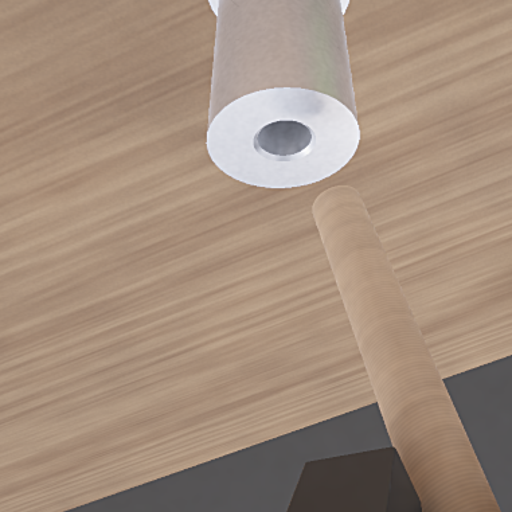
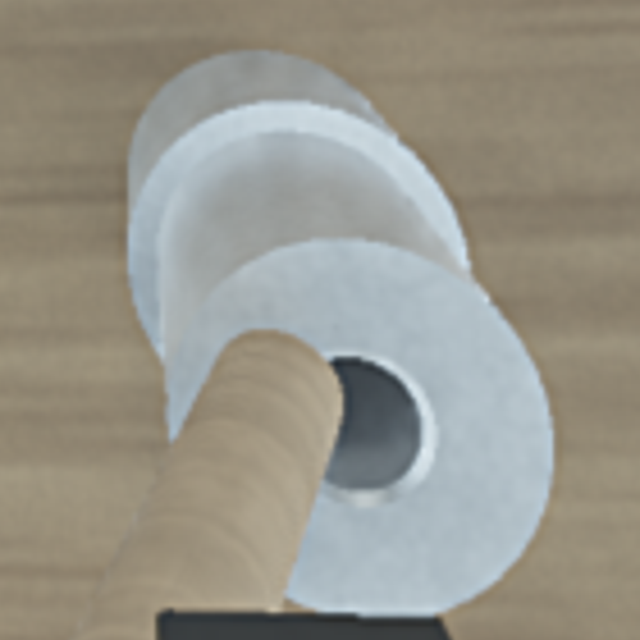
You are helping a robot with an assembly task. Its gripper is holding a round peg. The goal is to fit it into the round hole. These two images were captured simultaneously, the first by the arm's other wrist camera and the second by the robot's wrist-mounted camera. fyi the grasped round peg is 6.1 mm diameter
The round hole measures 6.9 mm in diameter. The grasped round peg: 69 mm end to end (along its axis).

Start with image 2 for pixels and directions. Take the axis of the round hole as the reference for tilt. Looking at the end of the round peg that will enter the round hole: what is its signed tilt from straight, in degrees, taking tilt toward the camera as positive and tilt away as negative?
2°
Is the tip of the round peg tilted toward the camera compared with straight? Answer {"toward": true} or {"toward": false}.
{"toward": true}
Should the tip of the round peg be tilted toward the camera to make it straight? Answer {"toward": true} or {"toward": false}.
{"toward": false}
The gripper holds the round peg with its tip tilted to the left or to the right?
The tip is tilted to the right.
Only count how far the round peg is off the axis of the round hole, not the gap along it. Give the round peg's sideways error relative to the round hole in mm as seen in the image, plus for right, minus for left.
-3.2 mm
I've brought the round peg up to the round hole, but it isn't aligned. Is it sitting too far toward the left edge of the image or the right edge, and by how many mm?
The left edge, 3.2 mm
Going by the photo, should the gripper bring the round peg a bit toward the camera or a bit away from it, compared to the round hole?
A bit away from the camera, 5.4 mm.
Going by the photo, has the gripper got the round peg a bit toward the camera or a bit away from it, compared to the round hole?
A bit toward the camera, 5.4 mm.
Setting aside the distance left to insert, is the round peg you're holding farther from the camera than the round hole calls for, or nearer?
Nearer
